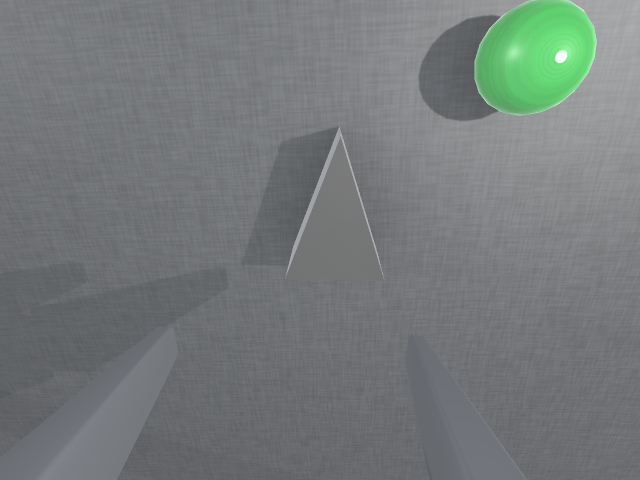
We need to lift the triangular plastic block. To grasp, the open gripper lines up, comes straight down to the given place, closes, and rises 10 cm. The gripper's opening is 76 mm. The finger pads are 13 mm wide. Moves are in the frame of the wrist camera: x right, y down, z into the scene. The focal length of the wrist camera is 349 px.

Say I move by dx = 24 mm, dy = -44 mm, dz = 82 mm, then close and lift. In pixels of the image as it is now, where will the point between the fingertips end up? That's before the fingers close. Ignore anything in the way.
(346, 223)

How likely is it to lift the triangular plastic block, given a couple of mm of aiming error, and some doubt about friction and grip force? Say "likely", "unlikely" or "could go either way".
likely
